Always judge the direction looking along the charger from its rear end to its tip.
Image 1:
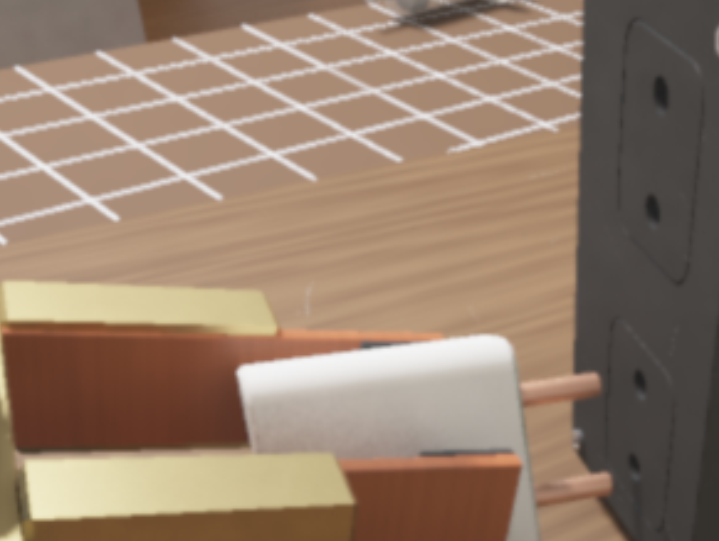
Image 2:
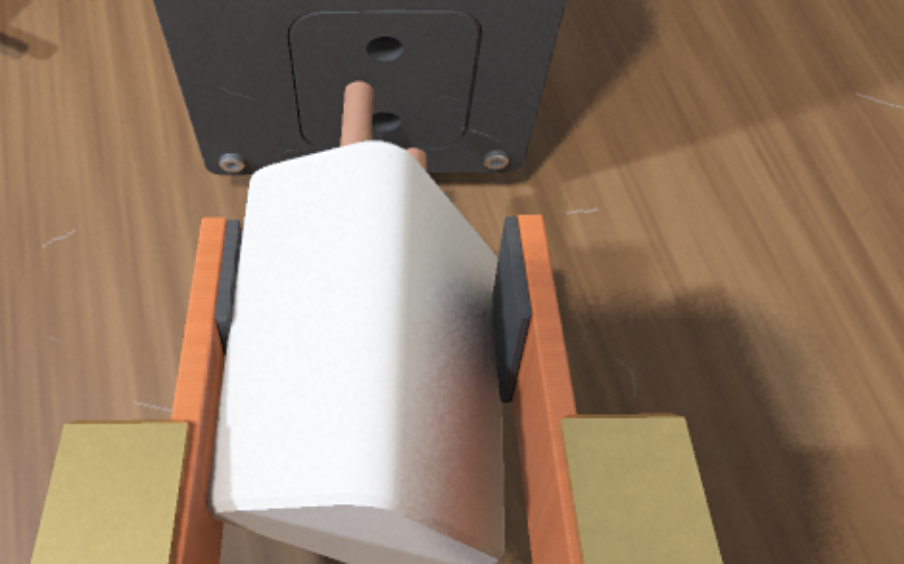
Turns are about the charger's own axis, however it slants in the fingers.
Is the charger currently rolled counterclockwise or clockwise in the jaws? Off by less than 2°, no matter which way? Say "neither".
Counterclockwise
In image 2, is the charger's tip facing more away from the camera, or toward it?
Away
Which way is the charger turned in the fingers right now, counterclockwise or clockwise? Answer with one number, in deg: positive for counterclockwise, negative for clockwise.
27
